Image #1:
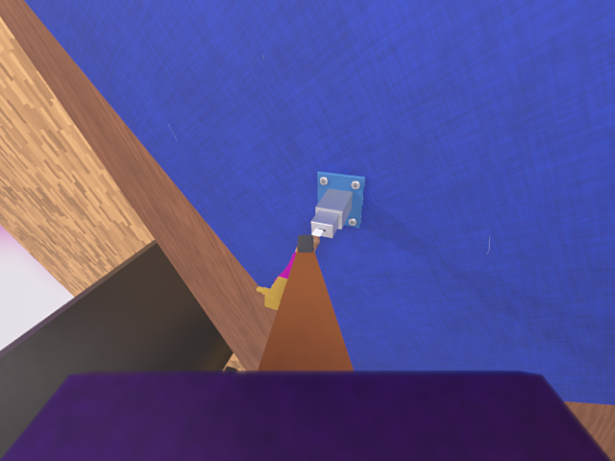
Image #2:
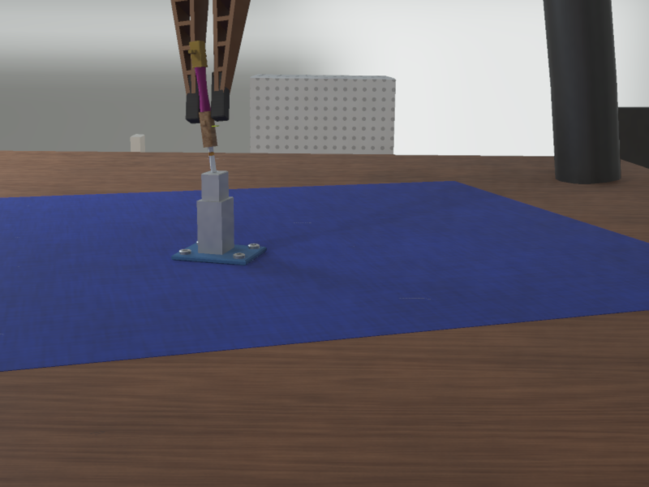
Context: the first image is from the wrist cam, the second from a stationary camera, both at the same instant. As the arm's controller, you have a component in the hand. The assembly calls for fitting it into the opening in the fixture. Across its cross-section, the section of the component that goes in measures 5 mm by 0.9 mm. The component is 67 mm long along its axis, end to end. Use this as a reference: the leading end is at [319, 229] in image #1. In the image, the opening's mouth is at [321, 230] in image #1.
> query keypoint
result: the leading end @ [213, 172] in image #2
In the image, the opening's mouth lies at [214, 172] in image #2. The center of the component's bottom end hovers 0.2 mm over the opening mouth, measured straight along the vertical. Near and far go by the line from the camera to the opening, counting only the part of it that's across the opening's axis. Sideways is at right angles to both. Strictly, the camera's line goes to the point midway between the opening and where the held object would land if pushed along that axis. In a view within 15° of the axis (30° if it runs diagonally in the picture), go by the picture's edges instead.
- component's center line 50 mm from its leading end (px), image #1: [288, 278]
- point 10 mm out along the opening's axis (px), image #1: [316, 239]
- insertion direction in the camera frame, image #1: [0.37, -0.57, 0.74]
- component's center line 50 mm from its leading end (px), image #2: [201, 74]
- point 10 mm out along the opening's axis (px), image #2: [214, 153]
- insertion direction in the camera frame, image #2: [-0.01, 0.97, 0.23]
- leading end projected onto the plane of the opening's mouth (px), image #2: [213, 172]
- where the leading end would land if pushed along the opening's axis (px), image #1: [319, 229]

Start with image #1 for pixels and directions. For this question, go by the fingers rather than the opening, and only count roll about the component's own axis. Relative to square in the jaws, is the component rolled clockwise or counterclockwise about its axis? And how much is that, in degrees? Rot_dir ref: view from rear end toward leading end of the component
Can't tell exactly from this view: probably between 31° clockwise and 4° counterclockwise. I'd look again from closer, or from another side.

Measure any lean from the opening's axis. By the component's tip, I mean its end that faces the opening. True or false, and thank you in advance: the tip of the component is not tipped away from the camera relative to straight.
False

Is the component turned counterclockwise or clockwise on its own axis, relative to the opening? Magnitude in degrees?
Can't tell exactly from this view: somewhere between 27° clockwise and 8° counterclockwise. A closer look or another angle would help.
